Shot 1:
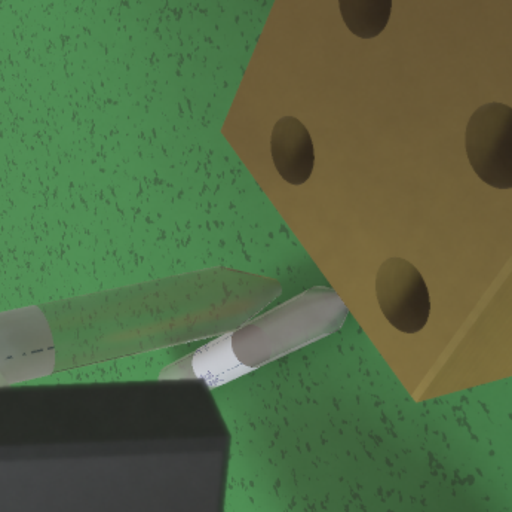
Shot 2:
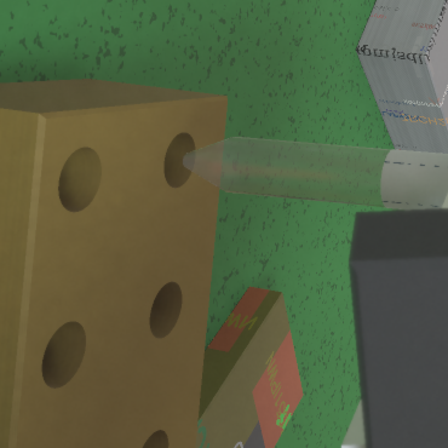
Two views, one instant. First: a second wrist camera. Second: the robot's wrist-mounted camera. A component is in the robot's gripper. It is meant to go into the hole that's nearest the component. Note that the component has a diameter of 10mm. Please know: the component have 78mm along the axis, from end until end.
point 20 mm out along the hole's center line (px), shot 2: [180, 194]
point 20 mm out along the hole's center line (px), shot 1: [290, 321]
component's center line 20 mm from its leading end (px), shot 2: [288, 169]
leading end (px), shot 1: [276, 287]
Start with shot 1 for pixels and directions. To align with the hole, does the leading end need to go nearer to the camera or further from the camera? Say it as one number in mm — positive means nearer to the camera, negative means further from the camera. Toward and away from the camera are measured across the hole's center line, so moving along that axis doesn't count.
8
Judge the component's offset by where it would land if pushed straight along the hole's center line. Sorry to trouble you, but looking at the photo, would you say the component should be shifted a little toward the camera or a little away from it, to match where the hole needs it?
toward
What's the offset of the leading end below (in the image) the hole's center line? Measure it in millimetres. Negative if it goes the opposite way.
-5
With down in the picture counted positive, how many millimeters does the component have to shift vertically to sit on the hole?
5 mm
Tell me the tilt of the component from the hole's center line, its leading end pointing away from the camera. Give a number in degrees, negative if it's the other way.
-3
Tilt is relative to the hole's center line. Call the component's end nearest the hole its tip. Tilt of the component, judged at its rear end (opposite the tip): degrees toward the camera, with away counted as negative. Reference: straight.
-3°
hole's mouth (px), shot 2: [80, 179]
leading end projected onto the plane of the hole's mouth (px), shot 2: [114, 150]
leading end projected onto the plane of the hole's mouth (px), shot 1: [357, 268]
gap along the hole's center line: 15 mm
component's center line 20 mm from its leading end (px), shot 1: [159, 313]
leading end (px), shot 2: [186, 160]
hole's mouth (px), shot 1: [401, 295]
